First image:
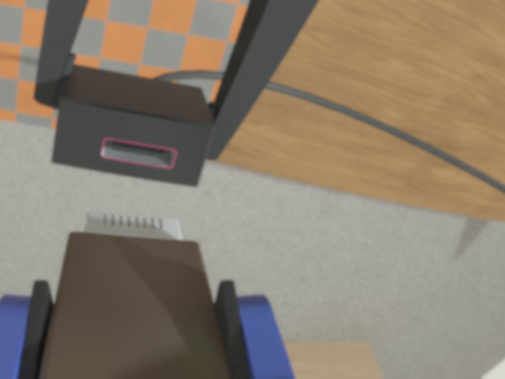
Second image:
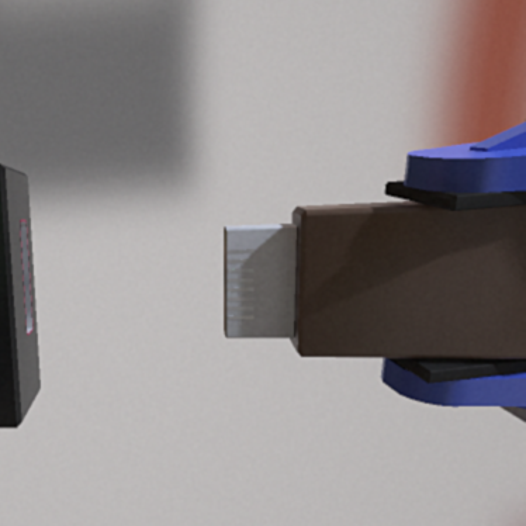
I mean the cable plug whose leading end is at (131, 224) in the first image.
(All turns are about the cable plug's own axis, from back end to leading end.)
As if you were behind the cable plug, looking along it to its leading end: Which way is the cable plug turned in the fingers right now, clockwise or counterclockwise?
clockwise

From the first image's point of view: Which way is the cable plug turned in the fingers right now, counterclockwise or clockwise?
clockwise

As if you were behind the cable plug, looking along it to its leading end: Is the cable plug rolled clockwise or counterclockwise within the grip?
clockwise

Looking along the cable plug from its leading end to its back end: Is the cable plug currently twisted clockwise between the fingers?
no
